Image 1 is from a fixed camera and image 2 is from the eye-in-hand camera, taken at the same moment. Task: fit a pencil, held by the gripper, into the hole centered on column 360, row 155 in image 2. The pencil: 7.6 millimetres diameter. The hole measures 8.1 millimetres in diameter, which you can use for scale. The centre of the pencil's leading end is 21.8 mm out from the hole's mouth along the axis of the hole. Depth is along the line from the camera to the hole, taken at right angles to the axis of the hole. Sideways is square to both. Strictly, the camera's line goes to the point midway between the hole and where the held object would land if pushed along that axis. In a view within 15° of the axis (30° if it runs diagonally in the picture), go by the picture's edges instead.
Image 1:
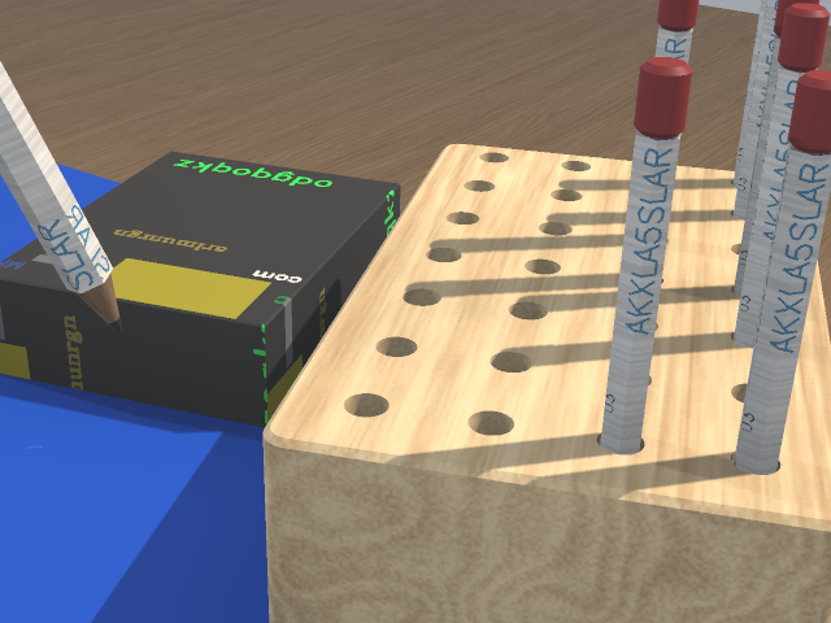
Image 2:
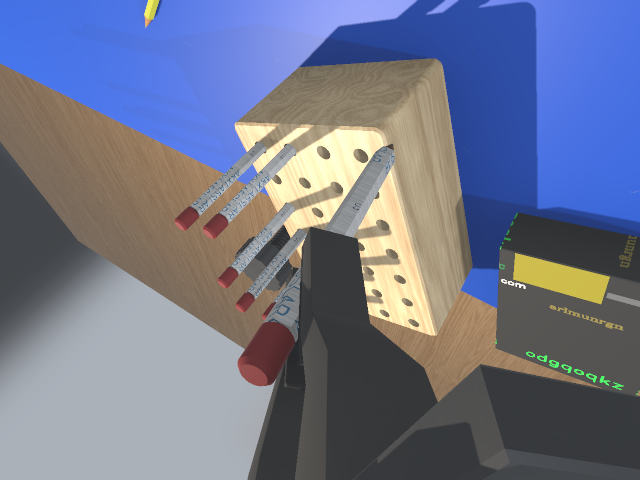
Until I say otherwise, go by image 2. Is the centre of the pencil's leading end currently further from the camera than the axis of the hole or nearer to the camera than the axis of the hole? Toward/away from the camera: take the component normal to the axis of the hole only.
nearer

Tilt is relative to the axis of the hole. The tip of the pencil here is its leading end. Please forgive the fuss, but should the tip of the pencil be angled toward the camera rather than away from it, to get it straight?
Yes

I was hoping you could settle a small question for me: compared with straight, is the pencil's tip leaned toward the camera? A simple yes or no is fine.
No
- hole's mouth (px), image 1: (366, 405)
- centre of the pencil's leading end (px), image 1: (120, 331)
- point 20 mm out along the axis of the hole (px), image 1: (367, 304)
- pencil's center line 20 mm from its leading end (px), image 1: (61, 228)
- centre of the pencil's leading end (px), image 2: (392, 144)
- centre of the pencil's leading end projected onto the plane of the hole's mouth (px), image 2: (417, 112)
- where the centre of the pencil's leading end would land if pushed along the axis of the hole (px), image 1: (130, 448)

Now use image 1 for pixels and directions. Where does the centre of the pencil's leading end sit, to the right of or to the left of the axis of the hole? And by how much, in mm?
left, 40.2 mm

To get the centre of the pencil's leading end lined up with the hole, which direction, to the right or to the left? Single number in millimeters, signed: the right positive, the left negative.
40.2
